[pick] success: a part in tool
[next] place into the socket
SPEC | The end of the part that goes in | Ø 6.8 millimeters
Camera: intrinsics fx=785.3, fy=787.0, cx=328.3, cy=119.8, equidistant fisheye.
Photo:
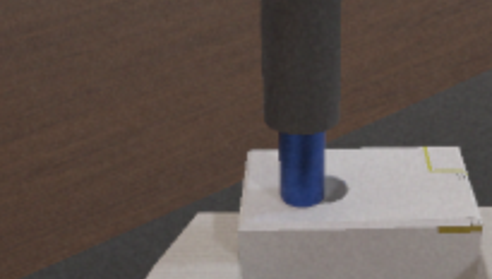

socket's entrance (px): (322, 188)
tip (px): (302, 196)
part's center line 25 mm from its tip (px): (300, 39)
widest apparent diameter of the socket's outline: 51 px
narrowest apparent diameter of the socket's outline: 28 px
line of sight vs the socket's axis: 57°
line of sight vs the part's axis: 58°
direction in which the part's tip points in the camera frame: [-0.01, 0.89, 0.45]
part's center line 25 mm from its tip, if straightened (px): (298, 41)

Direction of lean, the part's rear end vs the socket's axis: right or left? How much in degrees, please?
right, 1°

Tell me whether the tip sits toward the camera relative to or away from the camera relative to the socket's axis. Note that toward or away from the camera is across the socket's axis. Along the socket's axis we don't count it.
toward

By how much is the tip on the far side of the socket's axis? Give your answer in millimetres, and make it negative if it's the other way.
-2.3
